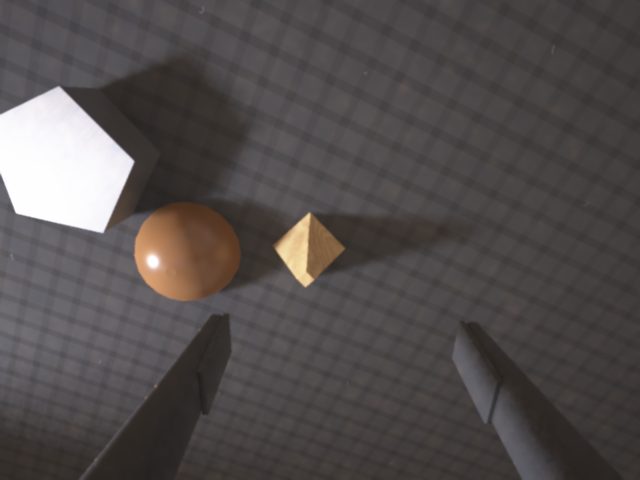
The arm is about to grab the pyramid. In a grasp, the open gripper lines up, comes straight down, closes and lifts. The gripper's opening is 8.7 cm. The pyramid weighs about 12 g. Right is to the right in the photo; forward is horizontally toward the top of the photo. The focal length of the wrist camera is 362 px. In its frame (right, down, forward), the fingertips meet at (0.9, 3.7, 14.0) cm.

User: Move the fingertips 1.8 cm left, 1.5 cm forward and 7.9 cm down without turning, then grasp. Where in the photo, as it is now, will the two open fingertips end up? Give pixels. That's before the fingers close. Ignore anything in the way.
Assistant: (229, 229) and (380, 233)

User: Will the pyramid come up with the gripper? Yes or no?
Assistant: No

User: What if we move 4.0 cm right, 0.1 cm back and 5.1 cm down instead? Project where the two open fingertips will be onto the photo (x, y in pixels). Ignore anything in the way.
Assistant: (331, 275) and (499, 281)

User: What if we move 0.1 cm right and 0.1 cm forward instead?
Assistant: (233, 329) and (458, 336)

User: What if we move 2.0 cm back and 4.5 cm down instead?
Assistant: (254, 314) and (421, 319)

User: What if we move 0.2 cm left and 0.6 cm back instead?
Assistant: (228, 345) and (448, 352)
